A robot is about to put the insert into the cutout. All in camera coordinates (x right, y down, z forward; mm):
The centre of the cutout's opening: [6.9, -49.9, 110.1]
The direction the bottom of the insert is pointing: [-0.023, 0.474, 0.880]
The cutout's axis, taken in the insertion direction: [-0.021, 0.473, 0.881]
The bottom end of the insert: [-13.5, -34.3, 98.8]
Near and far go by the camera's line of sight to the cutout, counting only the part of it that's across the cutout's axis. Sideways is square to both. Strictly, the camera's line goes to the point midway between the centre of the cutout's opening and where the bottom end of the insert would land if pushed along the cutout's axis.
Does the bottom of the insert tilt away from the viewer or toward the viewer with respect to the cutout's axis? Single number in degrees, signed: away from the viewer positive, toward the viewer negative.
-0.1
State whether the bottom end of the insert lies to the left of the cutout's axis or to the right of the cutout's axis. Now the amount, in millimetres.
left, 20.9 mm
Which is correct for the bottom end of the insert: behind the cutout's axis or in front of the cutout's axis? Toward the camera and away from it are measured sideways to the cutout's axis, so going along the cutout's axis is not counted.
in front
